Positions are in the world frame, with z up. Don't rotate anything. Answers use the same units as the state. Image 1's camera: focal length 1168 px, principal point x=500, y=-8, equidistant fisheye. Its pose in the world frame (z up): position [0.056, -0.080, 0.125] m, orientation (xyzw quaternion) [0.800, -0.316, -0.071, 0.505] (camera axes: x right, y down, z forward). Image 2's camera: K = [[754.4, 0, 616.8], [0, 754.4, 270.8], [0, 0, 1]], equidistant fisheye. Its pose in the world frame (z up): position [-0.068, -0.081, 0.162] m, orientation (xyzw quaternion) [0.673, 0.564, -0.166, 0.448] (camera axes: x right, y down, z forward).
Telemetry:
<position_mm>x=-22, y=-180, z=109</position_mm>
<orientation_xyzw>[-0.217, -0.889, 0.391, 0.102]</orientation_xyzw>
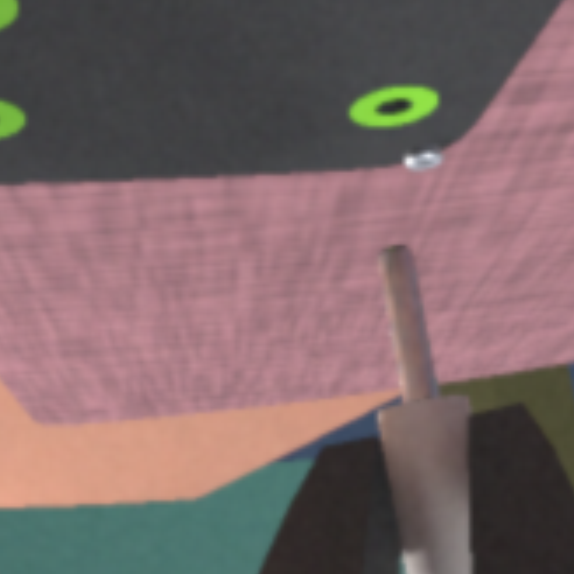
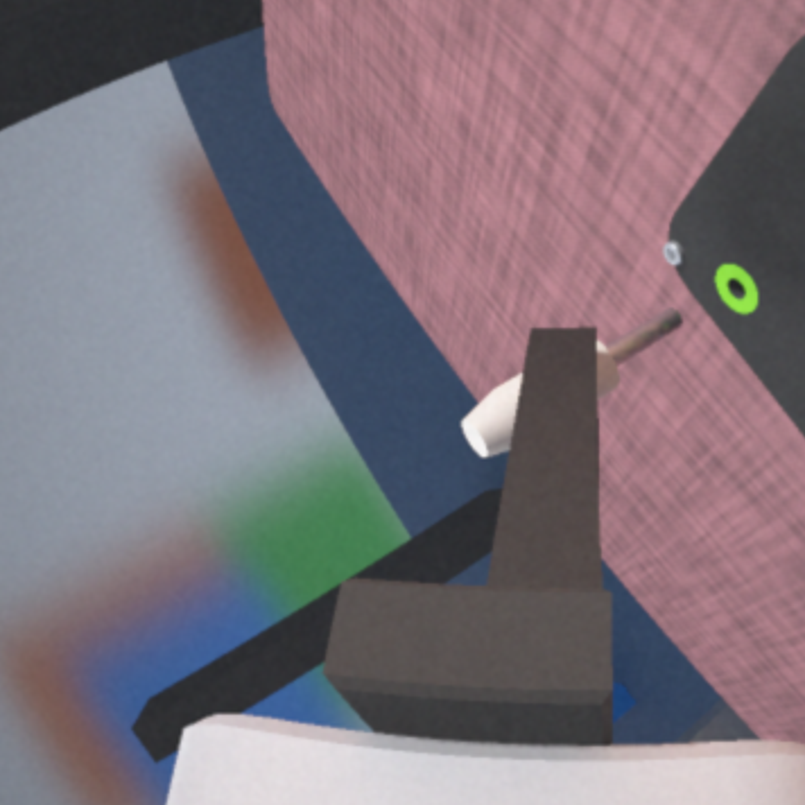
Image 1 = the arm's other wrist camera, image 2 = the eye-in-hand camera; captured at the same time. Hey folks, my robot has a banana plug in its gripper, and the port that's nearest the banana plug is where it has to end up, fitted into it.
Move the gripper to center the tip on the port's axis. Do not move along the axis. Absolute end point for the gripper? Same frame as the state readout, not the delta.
x=-19, y=-181, z=109

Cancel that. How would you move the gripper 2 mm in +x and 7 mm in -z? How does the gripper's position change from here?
x=2, y=0, z=-7
